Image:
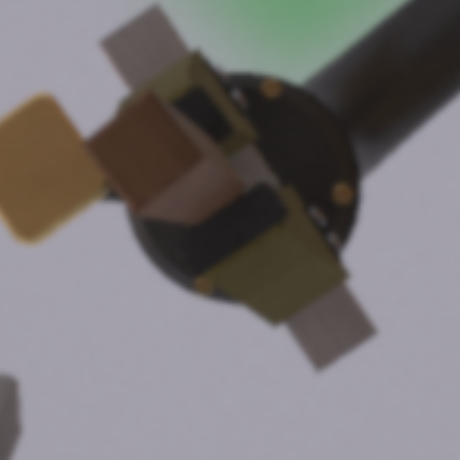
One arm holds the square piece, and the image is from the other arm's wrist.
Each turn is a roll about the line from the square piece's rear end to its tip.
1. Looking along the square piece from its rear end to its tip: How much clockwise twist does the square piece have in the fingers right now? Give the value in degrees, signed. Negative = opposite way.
5
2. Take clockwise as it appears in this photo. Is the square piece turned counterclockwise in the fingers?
yes
